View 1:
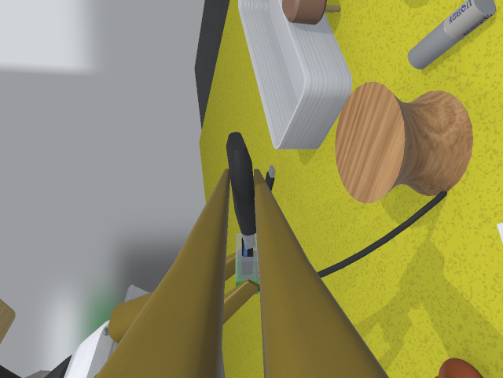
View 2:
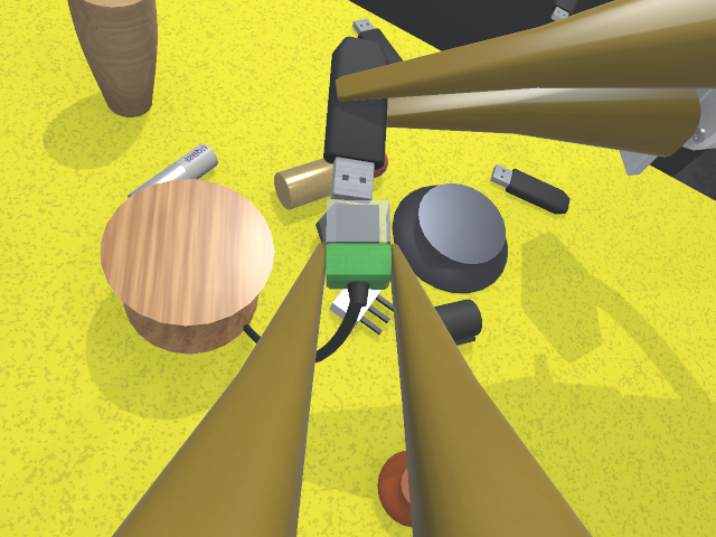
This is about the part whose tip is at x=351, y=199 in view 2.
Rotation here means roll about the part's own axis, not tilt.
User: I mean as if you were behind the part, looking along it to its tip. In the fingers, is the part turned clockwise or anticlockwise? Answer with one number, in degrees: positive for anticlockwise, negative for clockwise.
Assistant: +13
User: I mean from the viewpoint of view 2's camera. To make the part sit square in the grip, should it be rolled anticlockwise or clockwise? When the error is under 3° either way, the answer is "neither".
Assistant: anticlockwise
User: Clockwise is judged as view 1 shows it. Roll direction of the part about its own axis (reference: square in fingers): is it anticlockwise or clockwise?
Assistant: anticlockwise
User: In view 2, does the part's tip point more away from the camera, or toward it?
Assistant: toward
